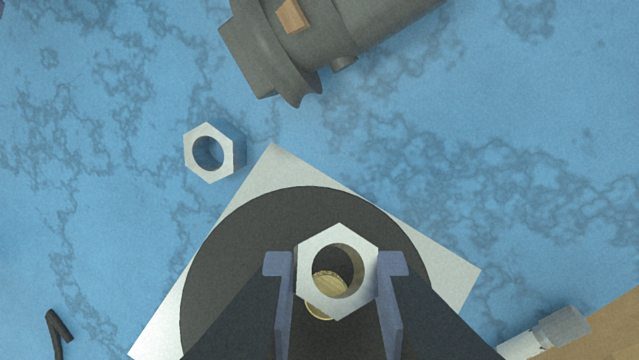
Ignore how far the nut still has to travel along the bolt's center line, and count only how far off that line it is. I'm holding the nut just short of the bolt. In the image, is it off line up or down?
up
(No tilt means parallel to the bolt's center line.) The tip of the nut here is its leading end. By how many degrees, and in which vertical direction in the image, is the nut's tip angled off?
2° down
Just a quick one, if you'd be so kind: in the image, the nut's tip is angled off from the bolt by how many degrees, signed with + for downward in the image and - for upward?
+2°
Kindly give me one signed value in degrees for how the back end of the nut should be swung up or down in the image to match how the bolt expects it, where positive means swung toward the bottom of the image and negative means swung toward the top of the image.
+2°
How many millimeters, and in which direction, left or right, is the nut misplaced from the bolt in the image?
1 mm, right
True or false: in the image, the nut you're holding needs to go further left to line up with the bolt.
True
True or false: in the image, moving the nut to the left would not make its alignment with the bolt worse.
True
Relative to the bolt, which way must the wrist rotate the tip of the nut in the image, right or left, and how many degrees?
Right, 10 degrees
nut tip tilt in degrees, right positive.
-10
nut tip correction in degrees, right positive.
10
